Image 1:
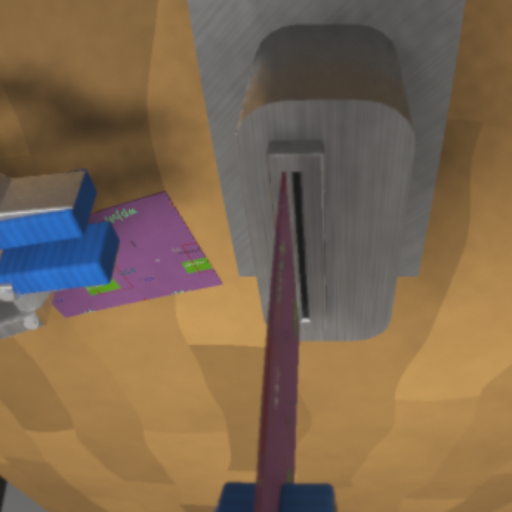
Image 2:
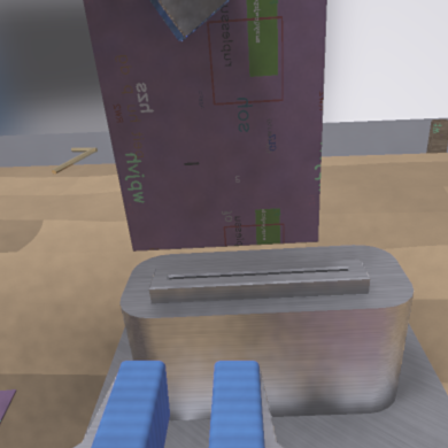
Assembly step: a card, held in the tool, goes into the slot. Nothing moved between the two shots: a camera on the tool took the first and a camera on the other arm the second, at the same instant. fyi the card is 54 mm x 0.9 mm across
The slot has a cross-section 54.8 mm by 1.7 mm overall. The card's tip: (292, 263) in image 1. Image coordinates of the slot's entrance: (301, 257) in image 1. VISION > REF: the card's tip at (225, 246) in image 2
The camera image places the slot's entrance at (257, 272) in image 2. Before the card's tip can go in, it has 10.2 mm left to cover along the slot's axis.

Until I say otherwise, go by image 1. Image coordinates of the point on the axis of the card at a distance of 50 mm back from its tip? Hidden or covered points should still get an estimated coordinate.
(281, 472)

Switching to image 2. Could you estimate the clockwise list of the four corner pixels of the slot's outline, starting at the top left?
(170, 275), (345, 267), (347, 270), (170, 278)

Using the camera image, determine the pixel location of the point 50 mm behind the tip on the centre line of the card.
(209, 55)

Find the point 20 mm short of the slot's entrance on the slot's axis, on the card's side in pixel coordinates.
(255, 211)

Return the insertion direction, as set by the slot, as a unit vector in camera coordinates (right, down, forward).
[0.06, 0.86, 0.51]

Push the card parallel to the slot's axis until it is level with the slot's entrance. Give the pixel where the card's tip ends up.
(227, 276)

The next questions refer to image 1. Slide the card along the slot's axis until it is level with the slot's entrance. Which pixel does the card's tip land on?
(294, 232)

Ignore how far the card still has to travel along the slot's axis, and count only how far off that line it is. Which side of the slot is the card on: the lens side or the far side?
the lens side

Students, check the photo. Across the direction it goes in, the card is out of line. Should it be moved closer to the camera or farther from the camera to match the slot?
Farther

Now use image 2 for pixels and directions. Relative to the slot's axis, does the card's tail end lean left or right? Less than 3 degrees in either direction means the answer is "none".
none
